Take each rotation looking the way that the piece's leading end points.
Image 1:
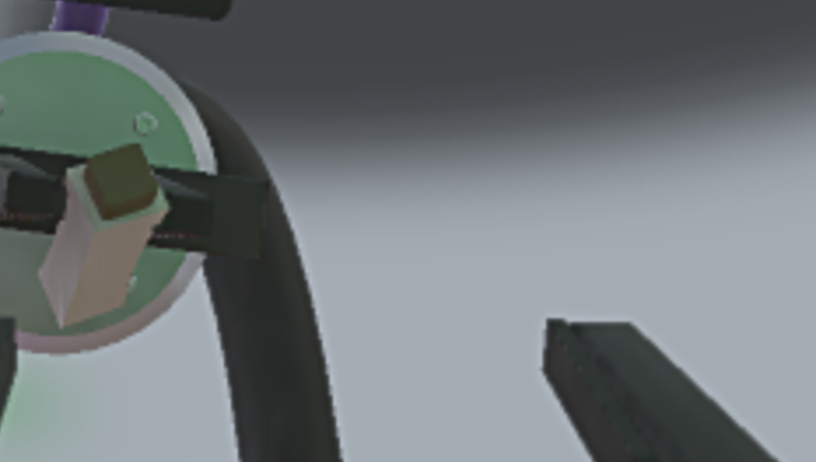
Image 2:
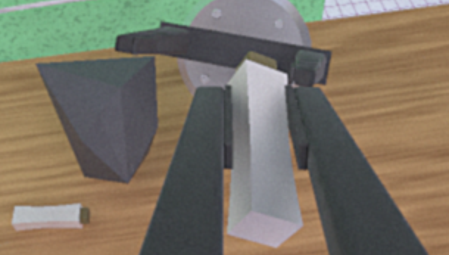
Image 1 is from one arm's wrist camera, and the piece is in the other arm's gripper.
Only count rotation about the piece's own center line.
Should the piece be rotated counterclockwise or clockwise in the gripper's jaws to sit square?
counterclockwise
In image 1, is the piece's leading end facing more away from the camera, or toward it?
toward
